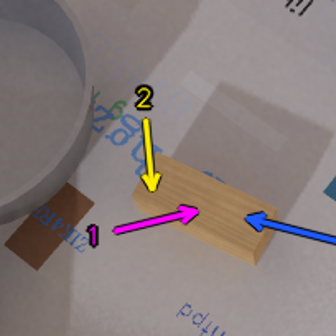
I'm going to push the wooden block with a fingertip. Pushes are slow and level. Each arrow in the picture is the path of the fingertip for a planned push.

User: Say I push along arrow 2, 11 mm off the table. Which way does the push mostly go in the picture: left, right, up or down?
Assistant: down

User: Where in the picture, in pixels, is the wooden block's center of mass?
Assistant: (206, 209)

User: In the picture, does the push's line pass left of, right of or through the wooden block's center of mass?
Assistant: Left of it

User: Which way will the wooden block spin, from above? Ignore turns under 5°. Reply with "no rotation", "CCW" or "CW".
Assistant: CCW
